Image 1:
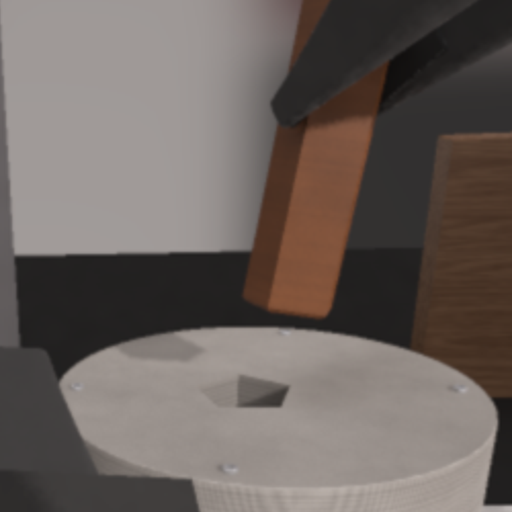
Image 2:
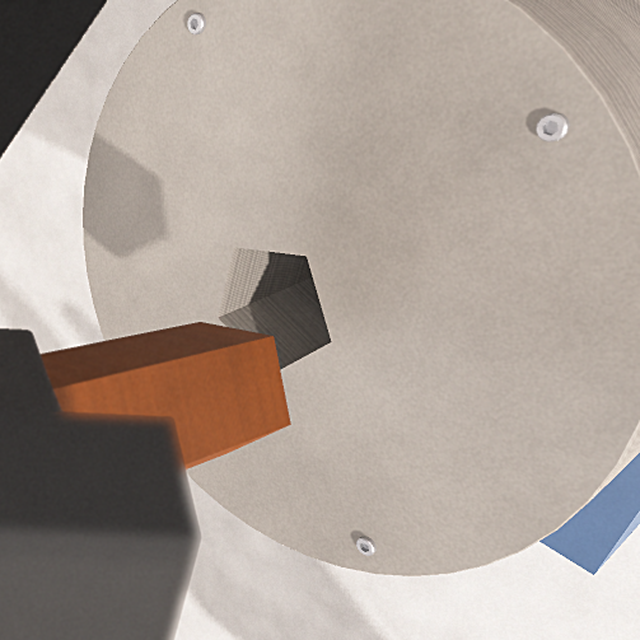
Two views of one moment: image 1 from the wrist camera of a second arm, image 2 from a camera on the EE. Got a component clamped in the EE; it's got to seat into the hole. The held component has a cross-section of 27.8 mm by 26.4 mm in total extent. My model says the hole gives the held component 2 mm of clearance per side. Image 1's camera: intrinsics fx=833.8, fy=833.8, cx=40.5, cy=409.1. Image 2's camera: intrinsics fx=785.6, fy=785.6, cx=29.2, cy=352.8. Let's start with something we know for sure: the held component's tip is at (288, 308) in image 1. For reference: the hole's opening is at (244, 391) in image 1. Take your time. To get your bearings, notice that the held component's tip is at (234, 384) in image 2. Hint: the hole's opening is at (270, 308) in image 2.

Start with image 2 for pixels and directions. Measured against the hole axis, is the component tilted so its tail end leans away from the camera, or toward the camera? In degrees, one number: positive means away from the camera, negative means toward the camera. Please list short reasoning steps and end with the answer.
If it were straight, the component would be seen about 46° from end-on
It's seen about 37° from end-on
Its tail end leans 46 - 37 = 9° toward the camera, so its leading end points away from the camera
Answer: -9
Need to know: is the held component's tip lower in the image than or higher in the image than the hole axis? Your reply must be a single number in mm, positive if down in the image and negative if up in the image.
+11.8
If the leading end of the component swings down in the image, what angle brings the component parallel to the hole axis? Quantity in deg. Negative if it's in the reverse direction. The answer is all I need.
-7
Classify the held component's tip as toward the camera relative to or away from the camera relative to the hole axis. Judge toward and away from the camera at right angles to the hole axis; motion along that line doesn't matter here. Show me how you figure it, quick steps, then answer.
Image 2: leading end at (234, 384), hole at (270, 308)
Image 1: leading end at (288, 308), hole at (244, 391)
Let g be the gap along the axis, d the offset away from image 2's camera, and s the offset downward in image 2
s ≈ 11.8 mm
In image 2 it looks 12.6 mm out along the axis: 0.66 g + 0.75 d - 0.03 s = 12.6
In image 1 it looks 26.3 mm out along the axis: 0.93 g - 0.02 d - 0.37 s = 26.3
Solving: g = 32.7 mm, d = -11.5 mm
Answer: toward
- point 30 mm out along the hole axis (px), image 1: (248, 306)
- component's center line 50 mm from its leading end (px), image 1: (325, 141)
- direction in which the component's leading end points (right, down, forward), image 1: [-0.13, 0.94, 0.30]
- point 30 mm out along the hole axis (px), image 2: (183, 346)
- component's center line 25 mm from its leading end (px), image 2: (153, 408)
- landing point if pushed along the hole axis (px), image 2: (329, 336)
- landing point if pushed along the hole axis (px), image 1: (281, 405)
